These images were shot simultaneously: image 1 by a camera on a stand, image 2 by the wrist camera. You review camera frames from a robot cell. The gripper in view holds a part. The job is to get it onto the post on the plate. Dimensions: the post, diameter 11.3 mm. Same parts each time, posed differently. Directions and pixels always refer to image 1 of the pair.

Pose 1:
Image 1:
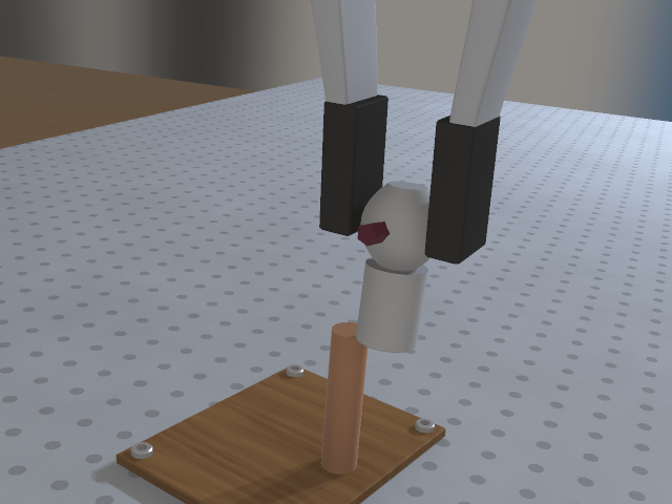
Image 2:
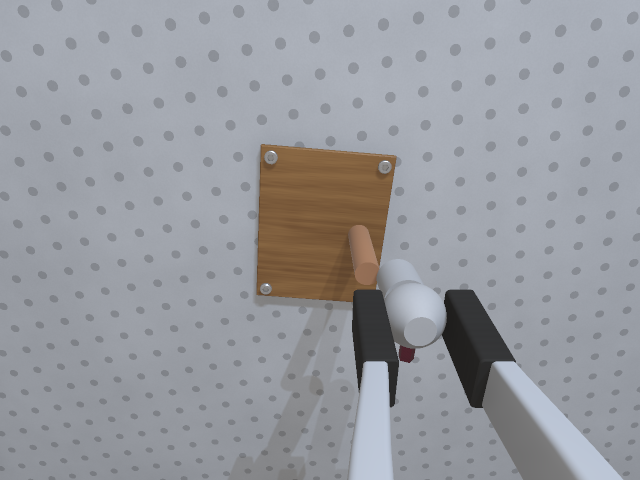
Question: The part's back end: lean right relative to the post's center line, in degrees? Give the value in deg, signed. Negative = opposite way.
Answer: 2

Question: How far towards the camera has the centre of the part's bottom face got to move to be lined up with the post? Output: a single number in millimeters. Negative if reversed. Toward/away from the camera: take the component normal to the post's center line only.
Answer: -7

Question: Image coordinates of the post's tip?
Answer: [350, 330]

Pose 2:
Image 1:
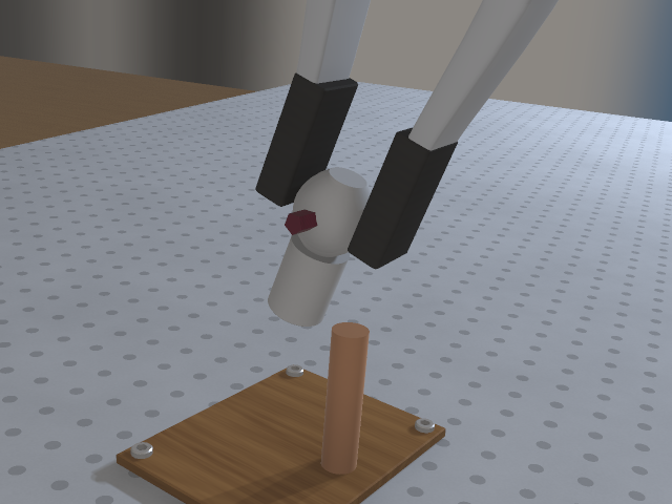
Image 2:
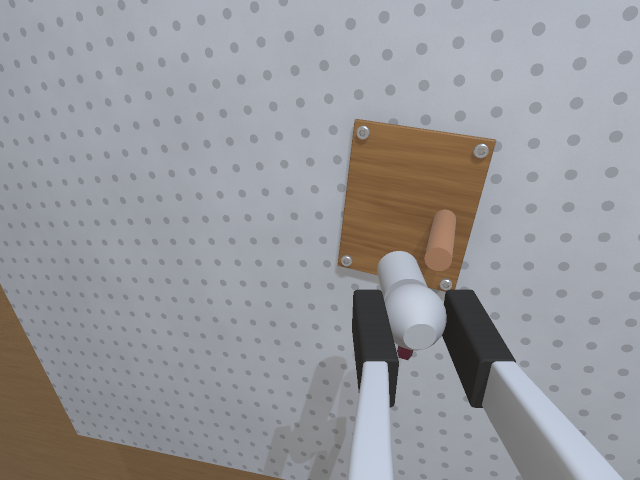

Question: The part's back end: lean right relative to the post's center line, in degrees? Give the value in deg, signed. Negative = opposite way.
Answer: 16

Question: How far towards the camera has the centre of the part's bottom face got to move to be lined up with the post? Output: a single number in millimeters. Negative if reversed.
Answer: 4

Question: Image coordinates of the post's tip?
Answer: [350, 330]

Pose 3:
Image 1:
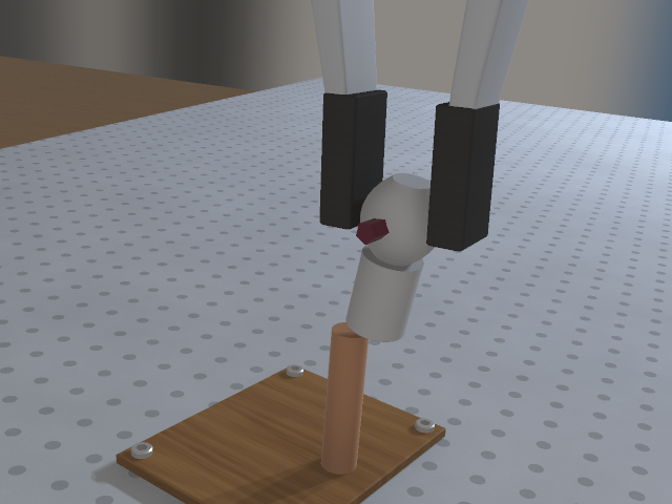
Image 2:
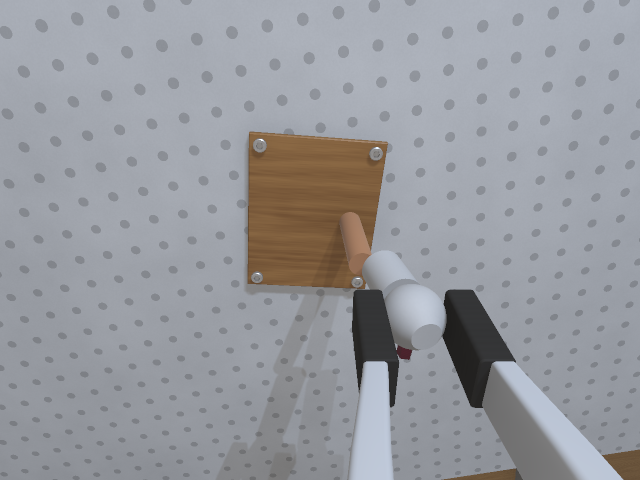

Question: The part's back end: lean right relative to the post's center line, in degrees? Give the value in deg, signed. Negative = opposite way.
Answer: 8

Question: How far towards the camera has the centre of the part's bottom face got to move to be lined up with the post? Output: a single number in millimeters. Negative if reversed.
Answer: -4

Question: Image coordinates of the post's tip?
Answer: [350, 330]
